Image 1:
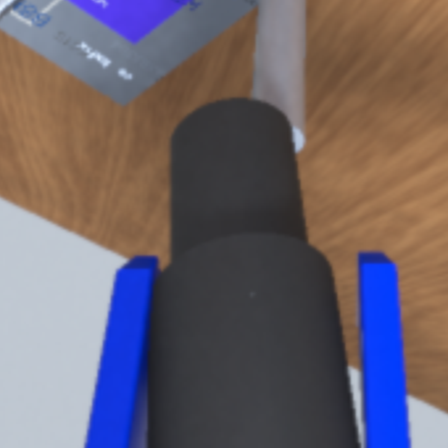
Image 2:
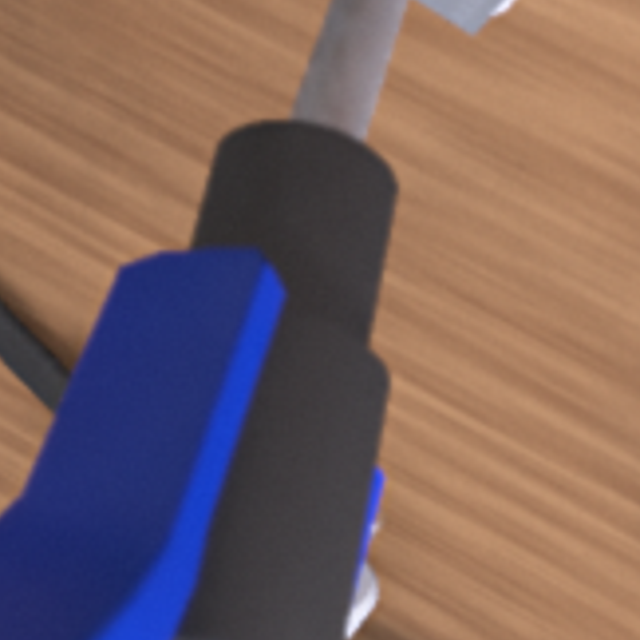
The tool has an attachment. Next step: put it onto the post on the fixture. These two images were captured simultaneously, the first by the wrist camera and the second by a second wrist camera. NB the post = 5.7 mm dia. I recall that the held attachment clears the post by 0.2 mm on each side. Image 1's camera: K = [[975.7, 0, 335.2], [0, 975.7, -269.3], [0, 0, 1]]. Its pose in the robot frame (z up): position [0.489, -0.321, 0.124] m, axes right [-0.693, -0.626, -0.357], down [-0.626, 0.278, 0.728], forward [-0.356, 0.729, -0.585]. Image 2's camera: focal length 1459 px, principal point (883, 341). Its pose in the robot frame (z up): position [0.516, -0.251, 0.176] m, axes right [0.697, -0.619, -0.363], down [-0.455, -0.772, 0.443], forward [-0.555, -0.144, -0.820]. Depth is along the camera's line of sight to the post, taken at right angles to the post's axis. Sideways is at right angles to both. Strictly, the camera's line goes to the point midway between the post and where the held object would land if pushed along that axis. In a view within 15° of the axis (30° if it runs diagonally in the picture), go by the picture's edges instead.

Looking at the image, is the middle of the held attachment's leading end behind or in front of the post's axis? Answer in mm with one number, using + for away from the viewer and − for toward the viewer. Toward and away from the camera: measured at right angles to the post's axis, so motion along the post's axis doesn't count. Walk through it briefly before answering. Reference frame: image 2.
Image 2: leading end at (308, 172), post at (302, 200)
Image 1: leading end at (231, 139), post at (276, 141)
Let g be the gap along the axis, d the offset away from image 2's camera, and s the offset to the right in image 2
s ≈ -0.2 mm
In image 2 it looks -2.0 mm out along the axis: 0.76 g + 0.65 d = -2.0
In image 1 it looks -4.5 mm across the axis (right is positive): 0.89 d + 0.46 s = -4.5
Solving: g = 1.6 mm, d = -5.0 mm
=> -5.0
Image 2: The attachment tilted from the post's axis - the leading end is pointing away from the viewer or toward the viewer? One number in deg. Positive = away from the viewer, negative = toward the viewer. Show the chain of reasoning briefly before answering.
Leading end at (308, 172)
30 mm back along its center line: (217, 570)
If it were straight, that would be at (185, 538)
The difference has a component of 27.9 px away from the viewer
At about 8.19 px/mm, that's 27.9 / 8.19 = 3.4 mm
Its back end leans asin(3.4 / 30) = 7° that way, so its leading end points toward the viewer
=> -7
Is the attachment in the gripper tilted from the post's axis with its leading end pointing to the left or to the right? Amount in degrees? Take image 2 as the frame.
left, 4°
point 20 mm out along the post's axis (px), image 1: (267, 340)
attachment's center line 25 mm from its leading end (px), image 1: (250, 404)
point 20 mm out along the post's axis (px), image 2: (229, 421)
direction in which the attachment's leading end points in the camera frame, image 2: [-0.02, -0.86, 0.52]
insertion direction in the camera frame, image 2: [-0.01, -0.78, 0.63]
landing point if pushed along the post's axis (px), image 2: (313, 157)
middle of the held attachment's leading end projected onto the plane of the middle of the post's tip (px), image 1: (232, 126)
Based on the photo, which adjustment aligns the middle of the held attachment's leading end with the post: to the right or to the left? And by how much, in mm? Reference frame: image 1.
right, 4.5 mm
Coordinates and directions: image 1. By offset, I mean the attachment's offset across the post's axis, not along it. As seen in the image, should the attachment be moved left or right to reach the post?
Right
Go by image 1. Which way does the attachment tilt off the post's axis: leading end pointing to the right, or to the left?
left
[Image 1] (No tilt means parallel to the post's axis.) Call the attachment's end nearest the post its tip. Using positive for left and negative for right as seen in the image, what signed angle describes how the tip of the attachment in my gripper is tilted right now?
8°
